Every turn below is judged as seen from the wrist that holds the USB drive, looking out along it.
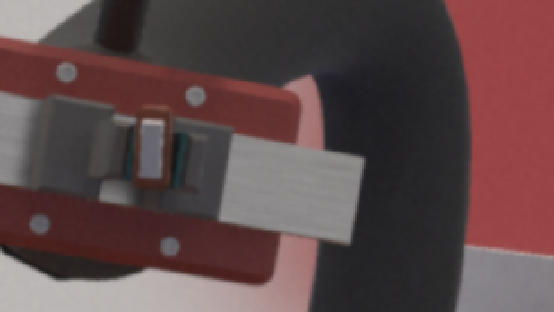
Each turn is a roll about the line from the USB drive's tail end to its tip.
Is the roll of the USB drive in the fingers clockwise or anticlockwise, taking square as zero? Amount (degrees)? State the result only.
Clockwise, 8°
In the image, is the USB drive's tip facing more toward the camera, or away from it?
Toward
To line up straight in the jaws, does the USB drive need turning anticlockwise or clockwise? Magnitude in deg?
Anticlockwise, 8°
